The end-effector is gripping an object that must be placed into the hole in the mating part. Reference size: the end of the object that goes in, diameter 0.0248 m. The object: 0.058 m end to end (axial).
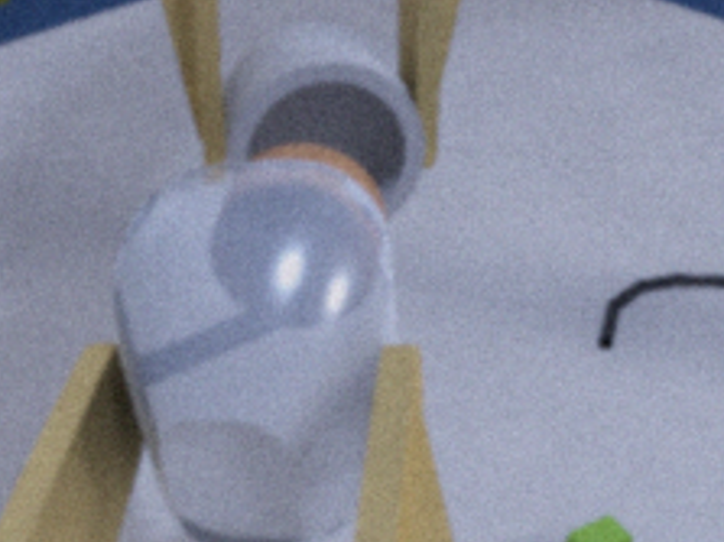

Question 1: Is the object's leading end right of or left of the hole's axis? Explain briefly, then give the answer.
Tip at (306, 211), hole at (327, 157)
Gap along the axis ≈ 18.3 mm
Pushed straight in, it lands at (293, 162)
Its miss has a component of 33.9 px left
Scale that way ≈ 5.95 px/mm
Offset = 33.9 / 5.95 = 5.7 mm
Final answer: left

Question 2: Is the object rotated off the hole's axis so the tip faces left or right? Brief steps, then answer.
Tip at (306, 211)
50 mm back along its center line: (244, 439)
If it were straight, that would be at (360, 408)
The difference has a component of 121.9 px left
At about 8.55 px/mm, that's 121.9 / 8.55 = 14.3 mm
Its back end leans asin(14.3 / 50) = 17° that way, so its tip points right
Final answer: right

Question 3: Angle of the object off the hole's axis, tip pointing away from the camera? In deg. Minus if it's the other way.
-1
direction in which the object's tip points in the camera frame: [-0.02, -0.62, 0.79]
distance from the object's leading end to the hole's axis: 5.8 mm
